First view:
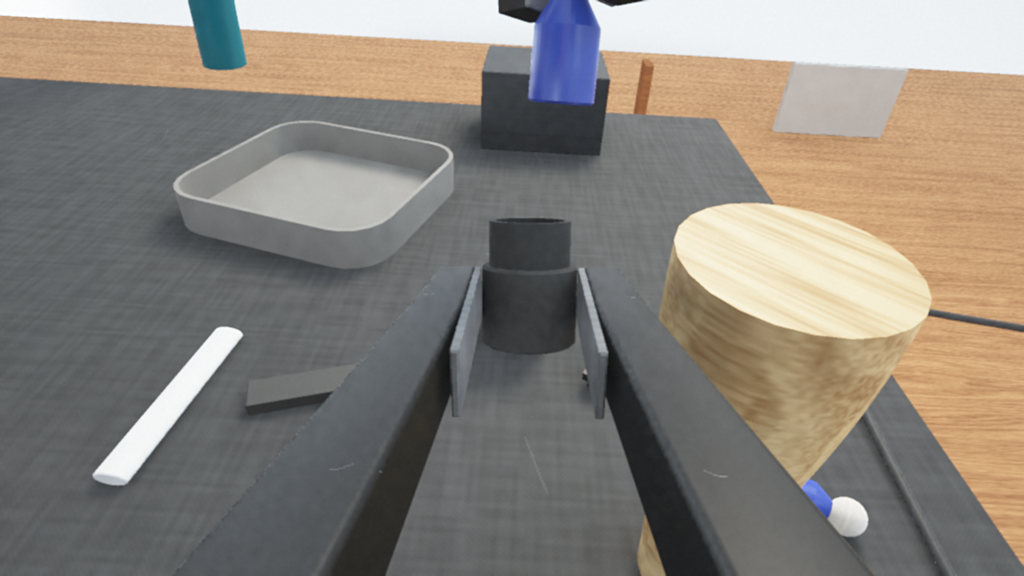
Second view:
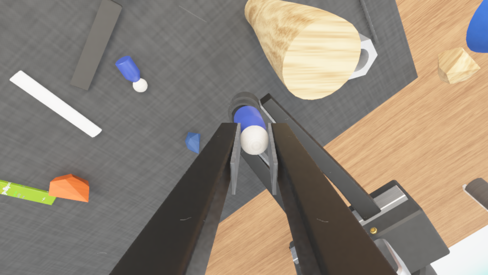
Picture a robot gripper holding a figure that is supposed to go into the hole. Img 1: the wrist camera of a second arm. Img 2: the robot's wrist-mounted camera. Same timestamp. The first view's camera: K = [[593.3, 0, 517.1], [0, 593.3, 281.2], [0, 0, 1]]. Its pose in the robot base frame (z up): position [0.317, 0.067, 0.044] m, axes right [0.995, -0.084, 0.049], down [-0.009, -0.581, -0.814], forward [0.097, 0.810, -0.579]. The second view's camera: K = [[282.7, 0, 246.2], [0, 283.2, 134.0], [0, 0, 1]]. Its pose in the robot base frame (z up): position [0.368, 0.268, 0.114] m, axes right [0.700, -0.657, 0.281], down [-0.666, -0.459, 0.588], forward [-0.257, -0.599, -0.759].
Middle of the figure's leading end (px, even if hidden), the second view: (247, 118)
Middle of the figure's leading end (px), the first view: (560, 103)
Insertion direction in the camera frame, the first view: [-0.01, 0.98, 0.18]
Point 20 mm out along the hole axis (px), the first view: (531, 121)
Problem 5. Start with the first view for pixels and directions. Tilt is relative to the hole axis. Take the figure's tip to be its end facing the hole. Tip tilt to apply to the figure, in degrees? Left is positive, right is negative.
-4°
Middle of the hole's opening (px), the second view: (243, 117)
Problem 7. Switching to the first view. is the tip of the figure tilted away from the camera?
yes
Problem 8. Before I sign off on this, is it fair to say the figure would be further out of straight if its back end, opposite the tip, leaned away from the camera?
No
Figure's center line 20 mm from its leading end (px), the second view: (252, 134)
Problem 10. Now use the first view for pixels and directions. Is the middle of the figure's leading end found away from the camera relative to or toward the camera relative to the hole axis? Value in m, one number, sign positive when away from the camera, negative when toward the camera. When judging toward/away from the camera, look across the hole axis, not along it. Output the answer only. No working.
0.003
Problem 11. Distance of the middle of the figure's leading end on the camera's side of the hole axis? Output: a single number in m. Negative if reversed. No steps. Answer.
-0.003
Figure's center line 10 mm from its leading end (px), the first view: (565, 51)
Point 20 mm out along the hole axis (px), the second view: (242, 128)
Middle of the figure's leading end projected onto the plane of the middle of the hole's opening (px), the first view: (558, 219)
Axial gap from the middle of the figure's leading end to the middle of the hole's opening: 0.024 m
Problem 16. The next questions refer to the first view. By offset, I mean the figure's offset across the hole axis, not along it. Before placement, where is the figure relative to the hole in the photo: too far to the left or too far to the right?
It's too far to the right.
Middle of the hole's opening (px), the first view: (530, 220)
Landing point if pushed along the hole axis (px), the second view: (248, 106)
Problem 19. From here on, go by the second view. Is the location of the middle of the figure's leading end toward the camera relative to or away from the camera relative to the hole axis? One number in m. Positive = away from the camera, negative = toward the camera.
-0.007
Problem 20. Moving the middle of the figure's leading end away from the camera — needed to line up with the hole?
Yes
